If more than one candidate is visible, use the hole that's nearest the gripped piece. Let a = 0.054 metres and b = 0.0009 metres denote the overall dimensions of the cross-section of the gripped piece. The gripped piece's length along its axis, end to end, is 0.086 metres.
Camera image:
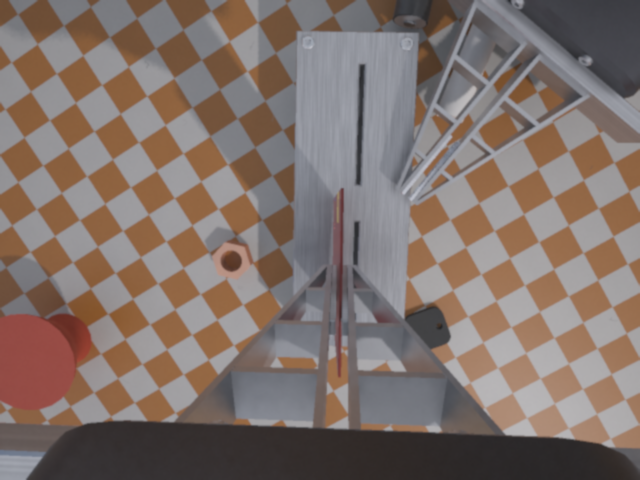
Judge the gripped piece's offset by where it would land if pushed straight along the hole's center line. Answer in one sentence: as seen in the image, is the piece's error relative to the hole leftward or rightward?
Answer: Its error is leftward.
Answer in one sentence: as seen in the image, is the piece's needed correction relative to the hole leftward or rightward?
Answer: Its needed correction is rightward.
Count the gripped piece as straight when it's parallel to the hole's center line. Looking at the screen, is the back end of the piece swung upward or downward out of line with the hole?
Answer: upward
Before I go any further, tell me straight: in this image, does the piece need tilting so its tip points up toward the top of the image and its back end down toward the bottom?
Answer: Yes
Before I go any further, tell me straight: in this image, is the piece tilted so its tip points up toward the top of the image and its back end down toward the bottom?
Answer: No
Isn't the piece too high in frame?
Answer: Yes
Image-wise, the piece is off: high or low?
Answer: High
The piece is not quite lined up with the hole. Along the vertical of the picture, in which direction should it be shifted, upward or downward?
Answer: Downward
